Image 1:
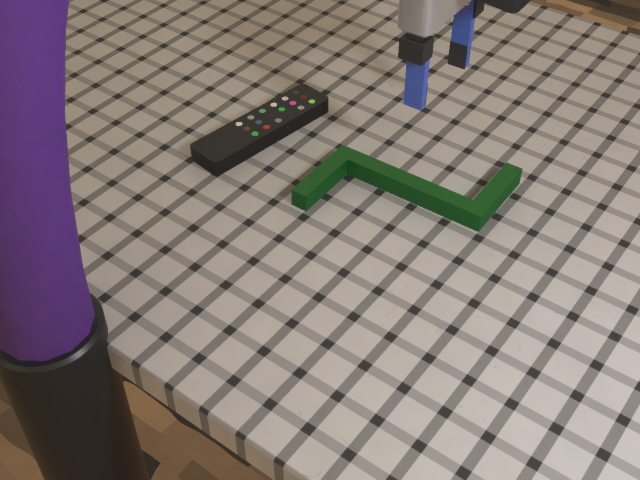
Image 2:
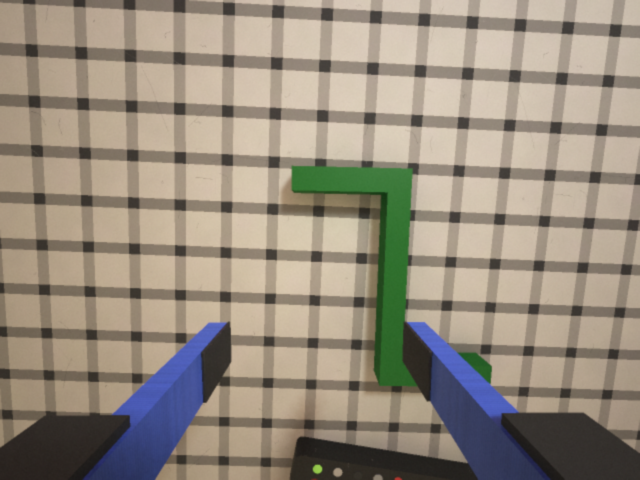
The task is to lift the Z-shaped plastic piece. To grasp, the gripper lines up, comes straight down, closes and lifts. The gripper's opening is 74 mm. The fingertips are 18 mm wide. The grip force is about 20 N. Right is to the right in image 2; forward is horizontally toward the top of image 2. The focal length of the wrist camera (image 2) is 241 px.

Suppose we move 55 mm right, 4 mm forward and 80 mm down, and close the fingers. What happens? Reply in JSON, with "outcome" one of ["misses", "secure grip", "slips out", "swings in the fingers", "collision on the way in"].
{"outcome": "secure grip"}

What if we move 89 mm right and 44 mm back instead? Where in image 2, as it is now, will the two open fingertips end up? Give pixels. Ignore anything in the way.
(432, 434) and (594, 433)

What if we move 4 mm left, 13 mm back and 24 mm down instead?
(240, 343) and (378, 342)

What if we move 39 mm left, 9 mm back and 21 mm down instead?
(170, 337) and (313, 337)
